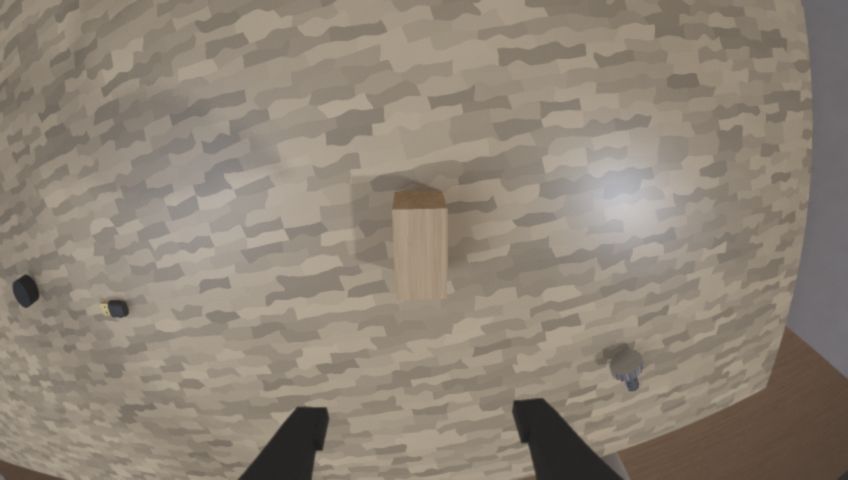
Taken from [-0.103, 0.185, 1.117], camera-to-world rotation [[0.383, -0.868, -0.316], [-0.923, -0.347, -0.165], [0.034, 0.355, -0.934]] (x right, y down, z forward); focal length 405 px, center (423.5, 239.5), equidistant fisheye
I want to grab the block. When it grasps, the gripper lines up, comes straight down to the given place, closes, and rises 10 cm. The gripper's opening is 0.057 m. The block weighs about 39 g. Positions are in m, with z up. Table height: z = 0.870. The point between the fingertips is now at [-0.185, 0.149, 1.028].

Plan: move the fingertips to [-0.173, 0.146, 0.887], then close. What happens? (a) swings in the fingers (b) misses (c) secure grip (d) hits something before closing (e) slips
c
